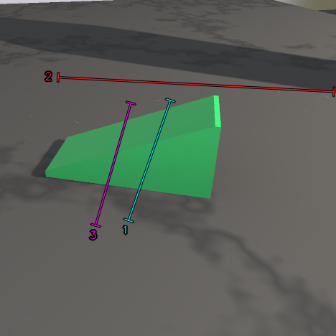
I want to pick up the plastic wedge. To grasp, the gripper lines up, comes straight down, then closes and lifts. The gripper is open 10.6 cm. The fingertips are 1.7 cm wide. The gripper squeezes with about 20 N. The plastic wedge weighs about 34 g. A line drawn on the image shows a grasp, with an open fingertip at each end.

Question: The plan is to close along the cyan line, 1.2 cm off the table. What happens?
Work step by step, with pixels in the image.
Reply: Open fingertips: (128, 220) and (170, 100)
Way in: clear.
The fingers overlap it by 1.3 cm from their tips.
Width at the pads: 3.2 cm
Once gripped, the pads press on it head-on.
Weight: about 34 g
Center of mass: (153, 148), 0.1 cm horizontally from the middle of where it's gripped
The pads can hold that.
Answer: It's held firmly, and lifts cleanly.
